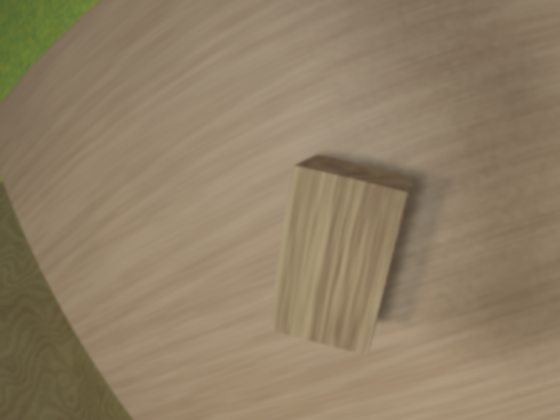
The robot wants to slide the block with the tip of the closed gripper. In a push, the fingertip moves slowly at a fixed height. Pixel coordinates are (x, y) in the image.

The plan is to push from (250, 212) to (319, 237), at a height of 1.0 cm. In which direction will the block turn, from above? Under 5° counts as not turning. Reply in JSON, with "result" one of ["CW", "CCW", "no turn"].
{"result": "no turn"}

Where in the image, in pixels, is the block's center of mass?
(340, 252)
